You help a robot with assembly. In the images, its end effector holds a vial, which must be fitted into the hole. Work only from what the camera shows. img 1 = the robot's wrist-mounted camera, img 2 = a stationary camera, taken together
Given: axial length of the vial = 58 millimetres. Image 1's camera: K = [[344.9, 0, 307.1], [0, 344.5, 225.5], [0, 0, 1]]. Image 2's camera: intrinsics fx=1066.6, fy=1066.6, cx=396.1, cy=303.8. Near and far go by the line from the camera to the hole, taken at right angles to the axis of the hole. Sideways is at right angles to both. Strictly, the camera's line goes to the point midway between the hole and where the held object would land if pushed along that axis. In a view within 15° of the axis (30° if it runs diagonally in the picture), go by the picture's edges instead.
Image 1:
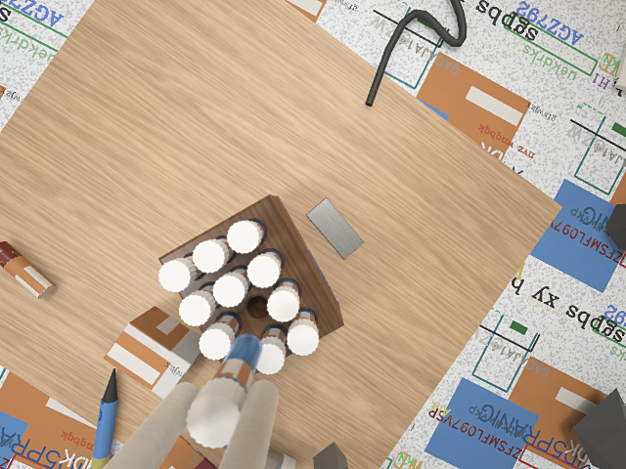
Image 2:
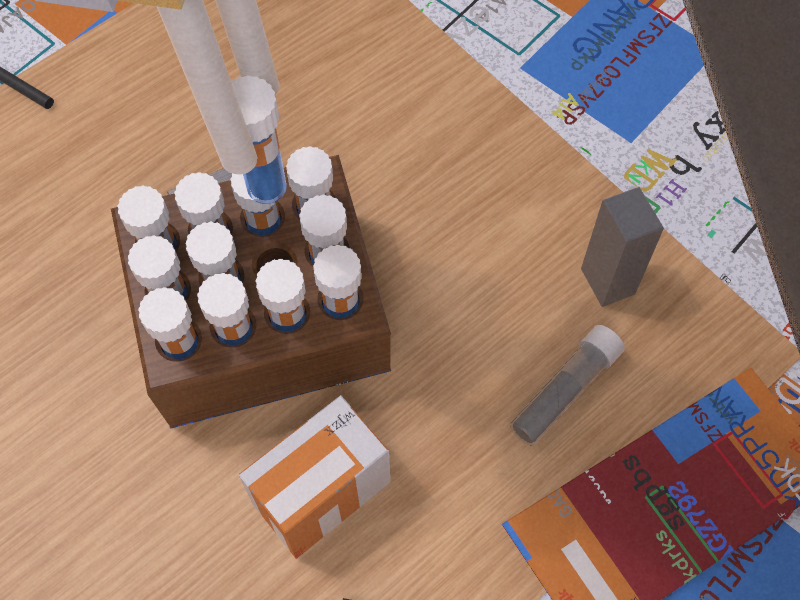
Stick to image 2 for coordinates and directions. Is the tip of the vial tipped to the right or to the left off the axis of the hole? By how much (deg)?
0°
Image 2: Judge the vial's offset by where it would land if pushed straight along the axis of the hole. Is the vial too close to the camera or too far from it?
Too far
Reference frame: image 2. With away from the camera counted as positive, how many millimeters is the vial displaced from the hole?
3.3 mm
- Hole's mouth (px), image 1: (257, 308)
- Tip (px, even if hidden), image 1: (248, 347)
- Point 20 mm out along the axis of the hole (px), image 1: (252, 318)
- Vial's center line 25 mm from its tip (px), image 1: (236, 371)
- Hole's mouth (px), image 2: (274, 263)
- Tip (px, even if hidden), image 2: (266, 187)
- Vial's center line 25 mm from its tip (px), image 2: (259, 153)
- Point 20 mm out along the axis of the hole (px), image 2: (269, 242)
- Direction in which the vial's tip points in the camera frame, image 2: [-0.01, 0.37, 0.93]
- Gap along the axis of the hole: 58.8 mm
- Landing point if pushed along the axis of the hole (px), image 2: (281, 254)
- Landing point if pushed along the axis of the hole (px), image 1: (264, 310)
